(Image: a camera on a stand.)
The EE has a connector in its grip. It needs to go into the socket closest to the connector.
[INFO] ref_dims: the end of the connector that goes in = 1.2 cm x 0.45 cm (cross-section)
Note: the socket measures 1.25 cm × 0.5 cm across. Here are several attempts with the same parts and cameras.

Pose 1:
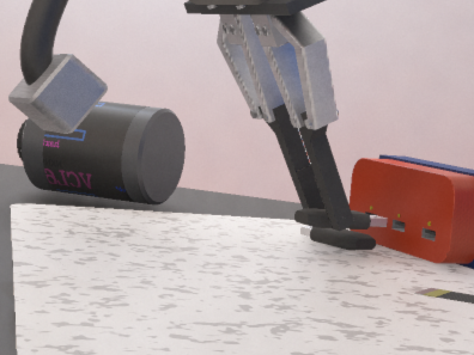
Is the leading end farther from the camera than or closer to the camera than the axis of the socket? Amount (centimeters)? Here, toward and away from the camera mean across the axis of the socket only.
Closer, 0.04 cm
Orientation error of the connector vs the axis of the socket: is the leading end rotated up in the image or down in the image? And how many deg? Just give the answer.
Down, 1 degree
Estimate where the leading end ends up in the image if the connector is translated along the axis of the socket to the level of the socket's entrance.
(399, 221)
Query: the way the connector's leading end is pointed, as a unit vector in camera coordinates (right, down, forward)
[0.83, 0.05, 0.55]

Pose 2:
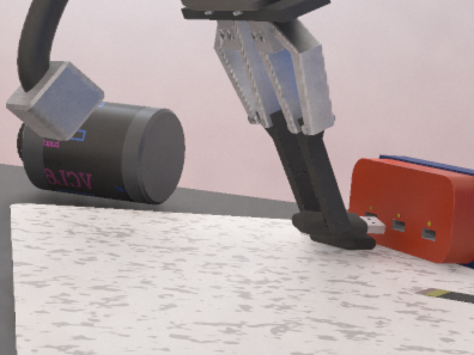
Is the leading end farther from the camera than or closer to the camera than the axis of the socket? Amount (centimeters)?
Closer, 0.02 cm
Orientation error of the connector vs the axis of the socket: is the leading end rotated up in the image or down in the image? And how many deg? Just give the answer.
0 degrees
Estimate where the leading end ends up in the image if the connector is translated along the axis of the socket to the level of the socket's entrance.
(398, 225)
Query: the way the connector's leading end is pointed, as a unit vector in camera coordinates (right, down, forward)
[0.86, 0.04, 0.50]

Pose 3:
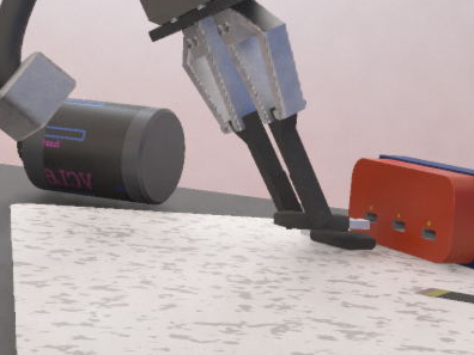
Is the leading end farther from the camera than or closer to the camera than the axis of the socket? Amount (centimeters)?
0.00 cm
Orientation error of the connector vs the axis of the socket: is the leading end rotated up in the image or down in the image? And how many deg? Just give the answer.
Down, 2 degrees
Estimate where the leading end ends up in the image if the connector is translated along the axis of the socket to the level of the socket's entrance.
(398, 225)
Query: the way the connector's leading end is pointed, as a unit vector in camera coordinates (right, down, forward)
[0.94, 0.07, 0.34]

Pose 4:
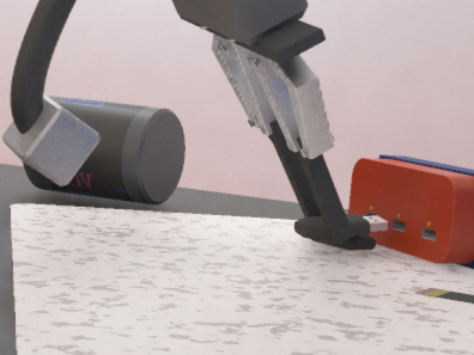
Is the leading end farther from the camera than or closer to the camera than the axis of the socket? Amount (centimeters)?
Farther, 0.15 cm
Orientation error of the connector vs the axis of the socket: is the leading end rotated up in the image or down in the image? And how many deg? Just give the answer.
Up, 5 degrees
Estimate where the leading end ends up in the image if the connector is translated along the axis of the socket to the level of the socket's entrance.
(397, 223)
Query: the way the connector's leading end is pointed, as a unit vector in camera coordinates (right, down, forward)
[0.87, -0.06, 0.48]

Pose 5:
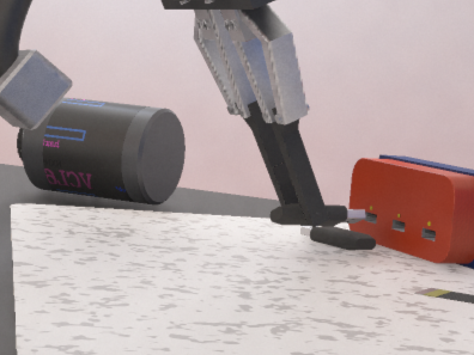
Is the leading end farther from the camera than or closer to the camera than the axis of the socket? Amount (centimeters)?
Closer, 0.05 cm
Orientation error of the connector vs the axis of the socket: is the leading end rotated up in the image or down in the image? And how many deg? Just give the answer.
0 degrees
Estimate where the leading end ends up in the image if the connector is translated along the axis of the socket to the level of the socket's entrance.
(399, 217)
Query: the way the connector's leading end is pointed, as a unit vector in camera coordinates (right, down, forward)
[0.86, 0.04, 0.50]

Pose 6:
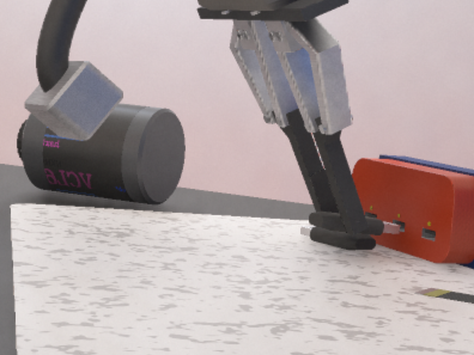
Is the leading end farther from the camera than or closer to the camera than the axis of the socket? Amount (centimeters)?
Closer, 0.12 cm
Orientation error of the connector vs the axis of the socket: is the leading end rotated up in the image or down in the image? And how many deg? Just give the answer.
Down, 4 degrees
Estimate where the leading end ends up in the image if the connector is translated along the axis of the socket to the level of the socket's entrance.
(399, 228)
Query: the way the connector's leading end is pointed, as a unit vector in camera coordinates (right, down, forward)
[0.82, 0.10, 0.56]

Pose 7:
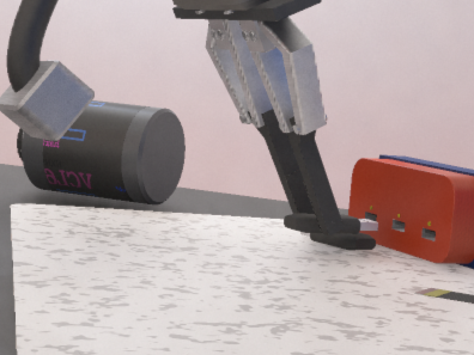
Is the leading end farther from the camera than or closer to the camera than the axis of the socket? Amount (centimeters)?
0.00 cm
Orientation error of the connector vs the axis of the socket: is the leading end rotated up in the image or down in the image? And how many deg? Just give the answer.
0 degrees
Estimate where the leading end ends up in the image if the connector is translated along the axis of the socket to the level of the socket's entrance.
(398, 225)
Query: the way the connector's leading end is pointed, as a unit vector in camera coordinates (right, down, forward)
[0.86, 0.04, 0.50]

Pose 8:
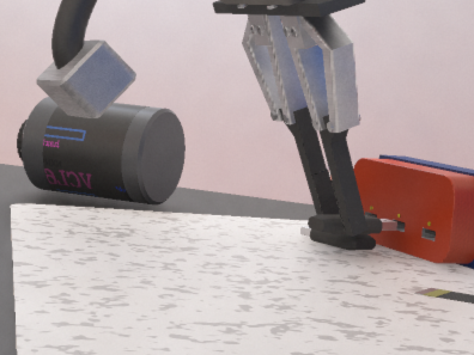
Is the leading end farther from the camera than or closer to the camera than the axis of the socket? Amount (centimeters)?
Farther, 0.37 cm
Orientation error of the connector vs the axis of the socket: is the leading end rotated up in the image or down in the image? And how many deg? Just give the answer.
Up, 1 degree
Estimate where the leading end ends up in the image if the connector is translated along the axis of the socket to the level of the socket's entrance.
(394, 224)
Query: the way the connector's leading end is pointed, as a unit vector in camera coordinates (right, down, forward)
[0.79, 0.02, 0.61]
